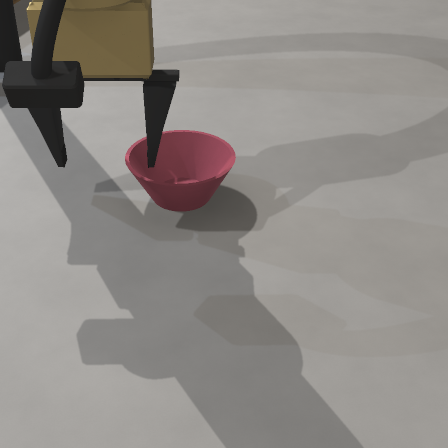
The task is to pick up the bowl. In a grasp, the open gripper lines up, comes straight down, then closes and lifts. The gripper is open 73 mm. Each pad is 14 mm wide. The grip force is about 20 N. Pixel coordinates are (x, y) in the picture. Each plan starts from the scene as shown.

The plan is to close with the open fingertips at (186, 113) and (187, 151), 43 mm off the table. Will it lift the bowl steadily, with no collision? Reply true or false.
false

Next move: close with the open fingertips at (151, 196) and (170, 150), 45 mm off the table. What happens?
The fingers miss it, and close on air.
